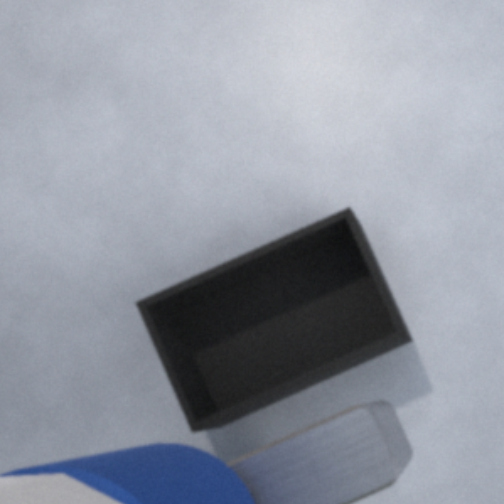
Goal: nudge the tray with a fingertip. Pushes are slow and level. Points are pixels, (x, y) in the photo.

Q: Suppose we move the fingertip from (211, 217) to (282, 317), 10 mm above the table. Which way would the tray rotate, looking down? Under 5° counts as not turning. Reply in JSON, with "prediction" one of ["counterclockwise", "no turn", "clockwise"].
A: {"prediction": "no turn"}
